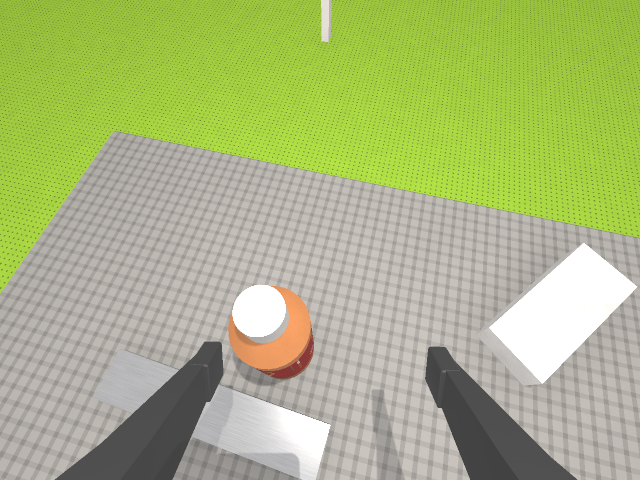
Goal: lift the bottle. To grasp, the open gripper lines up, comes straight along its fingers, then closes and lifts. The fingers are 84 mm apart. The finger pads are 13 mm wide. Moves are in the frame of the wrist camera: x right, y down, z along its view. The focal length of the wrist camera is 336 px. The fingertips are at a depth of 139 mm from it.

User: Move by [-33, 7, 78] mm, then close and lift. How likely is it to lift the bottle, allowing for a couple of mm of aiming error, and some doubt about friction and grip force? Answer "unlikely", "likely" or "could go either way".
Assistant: likely

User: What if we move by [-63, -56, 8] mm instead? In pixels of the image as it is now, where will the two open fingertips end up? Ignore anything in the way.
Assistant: [85, 224] and [276, 227]

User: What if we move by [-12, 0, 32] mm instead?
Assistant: [217, 336] and [382, 339]

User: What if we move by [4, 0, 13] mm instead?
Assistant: [239, 348] and [424, 352]

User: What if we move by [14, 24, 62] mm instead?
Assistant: [276, 361] and [417, 364]

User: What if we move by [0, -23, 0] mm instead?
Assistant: [223, 303] and [426, 307]

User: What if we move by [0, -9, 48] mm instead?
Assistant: [247, 311] and [398, 315]

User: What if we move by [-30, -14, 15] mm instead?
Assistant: [167, 317] and [349, 320]

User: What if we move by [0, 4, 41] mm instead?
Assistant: [244, 338] and [402, 341]
